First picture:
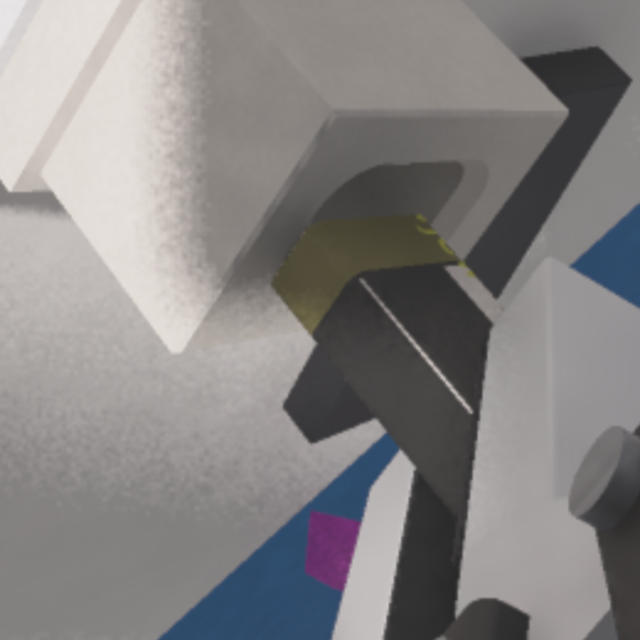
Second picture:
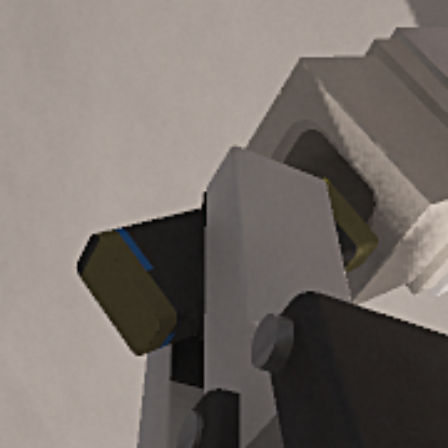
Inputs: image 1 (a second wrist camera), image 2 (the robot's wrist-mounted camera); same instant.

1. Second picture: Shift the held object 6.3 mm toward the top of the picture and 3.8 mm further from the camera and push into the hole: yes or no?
Yes. It's already straight, so go ahead.
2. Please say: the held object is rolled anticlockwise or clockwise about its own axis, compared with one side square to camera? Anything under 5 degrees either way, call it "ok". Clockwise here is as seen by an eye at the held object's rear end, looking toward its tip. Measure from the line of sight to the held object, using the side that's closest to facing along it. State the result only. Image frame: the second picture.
Anticlockwise
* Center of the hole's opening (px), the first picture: [389, 225]
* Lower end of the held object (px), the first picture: [349, 250]
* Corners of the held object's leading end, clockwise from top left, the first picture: [311, 220], [427, 213], [383, 276], [264, 290]
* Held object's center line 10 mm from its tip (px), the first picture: [422, 336]
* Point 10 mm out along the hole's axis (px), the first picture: [459, 306]
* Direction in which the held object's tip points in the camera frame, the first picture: [-0.65, -0.63, 0.42]
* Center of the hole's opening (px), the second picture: [321, 186]
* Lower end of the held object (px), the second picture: [339, 223]
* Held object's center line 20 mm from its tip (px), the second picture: [254, 250]
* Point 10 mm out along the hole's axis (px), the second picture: [281, 196]
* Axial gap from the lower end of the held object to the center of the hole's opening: 2.5 mm
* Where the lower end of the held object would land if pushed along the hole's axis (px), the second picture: [349, 220]
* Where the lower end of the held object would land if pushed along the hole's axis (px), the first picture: [332, 229]
